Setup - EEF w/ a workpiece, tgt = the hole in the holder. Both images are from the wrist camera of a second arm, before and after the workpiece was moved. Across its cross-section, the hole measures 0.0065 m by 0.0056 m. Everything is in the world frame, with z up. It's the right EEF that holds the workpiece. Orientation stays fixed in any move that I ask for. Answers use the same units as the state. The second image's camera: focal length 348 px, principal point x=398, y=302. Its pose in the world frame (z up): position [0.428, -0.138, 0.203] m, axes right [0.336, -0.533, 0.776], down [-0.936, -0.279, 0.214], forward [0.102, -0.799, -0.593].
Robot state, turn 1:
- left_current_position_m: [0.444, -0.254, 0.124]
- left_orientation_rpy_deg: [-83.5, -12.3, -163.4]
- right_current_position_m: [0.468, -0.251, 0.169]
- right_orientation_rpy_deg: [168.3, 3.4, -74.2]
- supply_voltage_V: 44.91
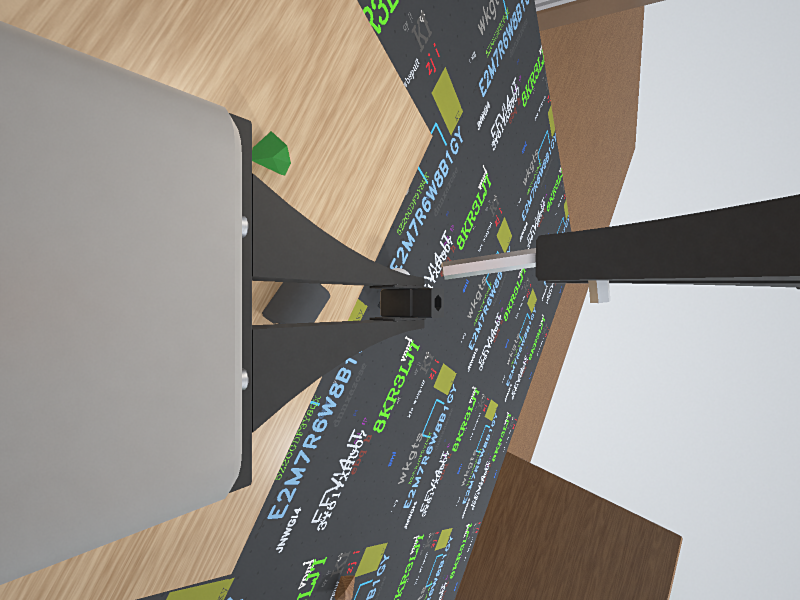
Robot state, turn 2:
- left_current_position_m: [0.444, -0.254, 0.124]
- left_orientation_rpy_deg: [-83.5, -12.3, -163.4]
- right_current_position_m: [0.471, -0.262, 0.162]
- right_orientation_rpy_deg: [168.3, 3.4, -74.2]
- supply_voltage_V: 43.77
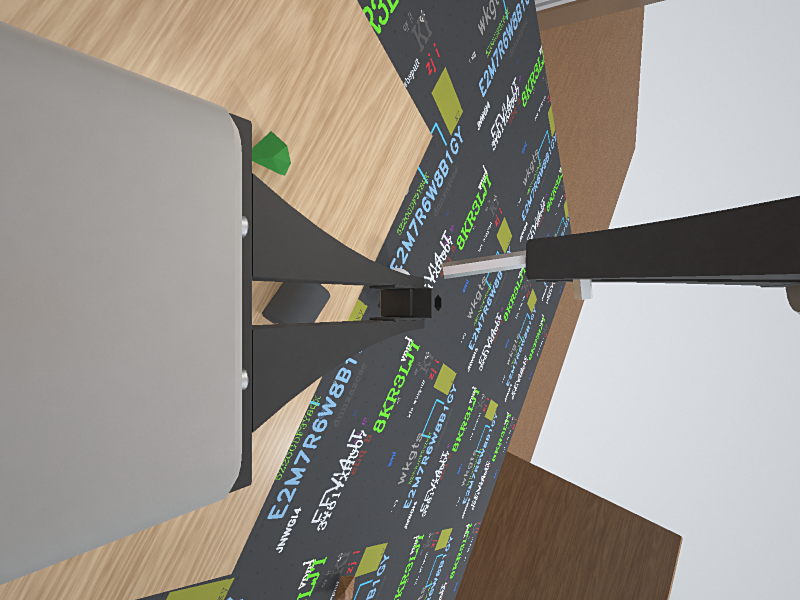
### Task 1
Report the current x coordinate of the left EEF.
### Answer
0.444 m
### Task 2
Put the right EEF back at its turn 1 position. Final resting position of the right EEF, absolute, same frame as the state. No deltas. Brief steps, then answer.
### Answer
Now at [0.471, -0.262, 0.162]
Move by [-0.003, 0.011, 0.007]
x: 0.471 - 0.003 = 0.468
y: -0.262 + 0.011 = -0.251
z: 0.162 + 0.007 = 0.169
Answer: [0.468, -0.251, 0.169]
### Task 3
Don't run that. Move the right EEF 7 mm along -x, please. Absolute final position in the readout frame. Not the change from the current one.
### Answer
[0.464, -0.262, 0.162]
